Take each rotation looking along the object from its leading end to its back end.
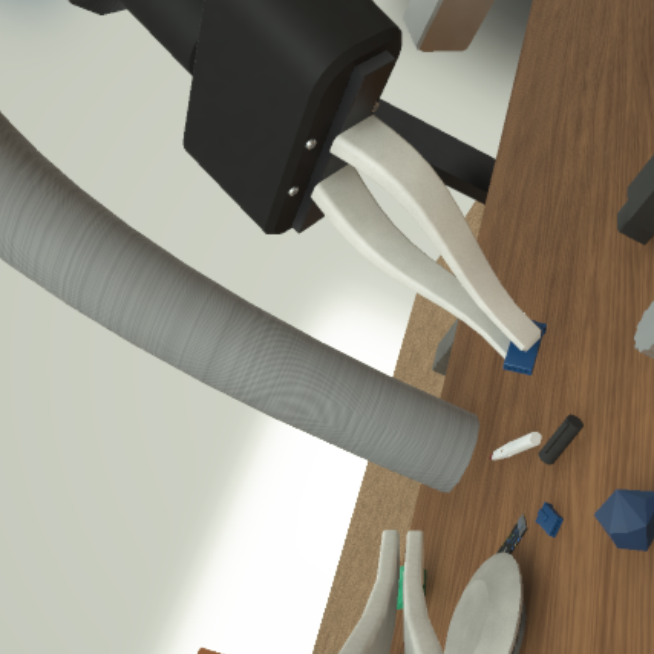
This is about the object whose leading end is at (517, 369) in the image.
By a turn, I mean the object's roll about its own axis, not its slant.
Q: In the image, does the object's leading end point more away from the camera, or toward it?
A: toward
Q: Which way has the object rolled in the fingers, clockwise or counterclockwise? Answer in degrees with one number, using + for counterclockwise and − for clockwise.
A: 27
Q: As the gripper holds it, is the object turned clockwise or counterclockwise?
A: counterclockwise
